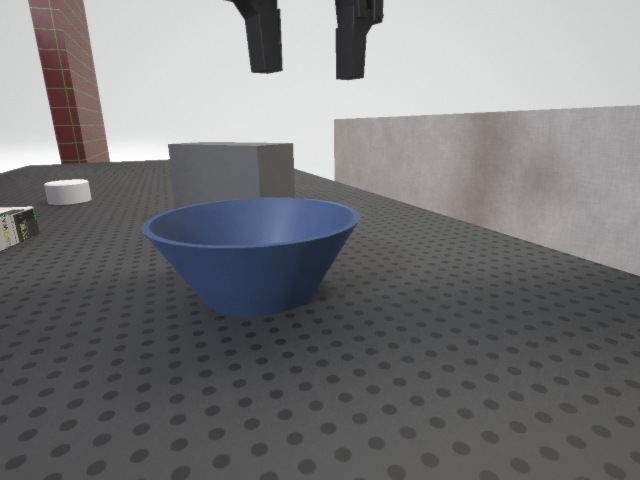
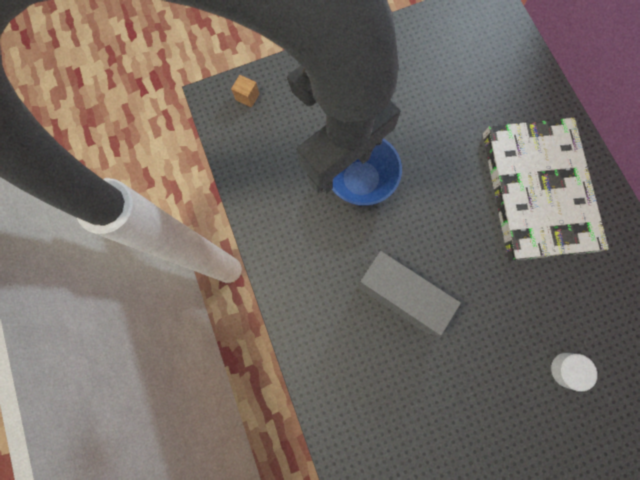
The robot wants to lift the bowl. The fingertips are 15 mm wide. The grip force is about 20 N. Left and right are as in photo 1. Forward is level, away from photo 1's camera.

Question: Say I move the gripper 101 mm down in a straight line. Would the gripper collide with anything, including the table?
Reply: No.
